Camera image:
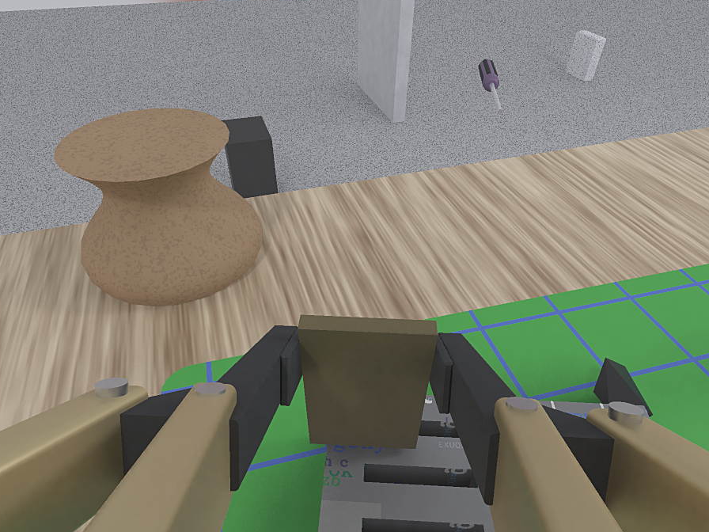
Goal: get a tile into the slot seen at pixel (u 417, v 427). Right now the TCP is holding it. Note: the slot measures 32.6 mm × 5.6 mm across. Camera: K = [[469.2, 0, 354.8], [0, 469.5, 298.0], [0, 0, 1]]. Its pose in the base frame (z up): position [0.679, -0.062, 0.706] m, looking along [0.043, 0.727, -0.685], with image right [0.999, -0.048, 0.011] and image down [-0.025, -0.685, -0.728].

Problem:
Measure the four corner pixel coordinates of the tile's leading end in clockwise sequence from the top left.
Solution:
(311, 430), (414, 435), (415, 449), (309, 443)
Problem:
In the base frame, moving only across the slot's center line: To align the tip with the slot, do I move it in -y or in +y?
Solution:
+y
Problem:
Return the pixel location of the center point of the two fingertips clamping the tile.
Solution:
(366, 350)
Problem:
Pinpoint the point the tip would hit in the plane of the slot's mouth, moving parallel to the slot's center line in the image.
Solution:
(362, 442)
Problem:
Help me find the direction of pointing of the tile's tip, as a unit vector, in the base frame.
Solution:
[0.00, 0.00, -1.00]
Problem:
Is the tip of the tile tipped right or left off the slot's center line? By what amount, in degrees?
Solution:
0°
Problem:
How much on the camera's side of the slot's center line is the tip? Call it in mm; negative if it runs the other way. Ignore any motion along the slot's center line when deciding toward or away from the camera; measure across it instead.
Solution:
8.0
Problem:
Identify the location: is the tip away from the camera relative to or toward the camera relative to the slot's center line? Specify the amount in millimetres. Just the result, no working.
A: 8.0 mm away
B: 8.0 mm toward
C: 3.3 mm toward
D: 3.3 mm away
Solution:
B
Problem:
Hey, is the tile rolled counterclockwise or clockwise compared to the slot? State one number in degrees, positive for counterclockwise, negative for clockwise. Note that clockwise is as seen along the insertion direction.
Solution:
0
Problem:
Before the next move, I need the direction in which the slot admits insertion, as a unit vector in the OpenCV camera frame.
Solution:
[-0.01, 0.73, 0.69]
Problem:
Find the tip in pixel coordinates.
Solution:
(362, 439)
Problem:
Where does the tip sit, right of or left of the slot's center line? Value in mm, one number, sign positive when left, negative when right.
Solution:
16.2
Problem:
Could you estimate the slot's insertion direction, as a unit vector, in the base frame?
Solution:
[0.00, 0.00, -1.00]
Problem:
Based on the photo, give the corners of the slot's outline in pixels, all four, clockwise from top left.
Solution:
(366, 417), (468, 422), (471, 438), (365, 433)
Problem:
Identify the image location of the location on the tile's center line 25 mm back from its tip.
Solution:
(365, 390)
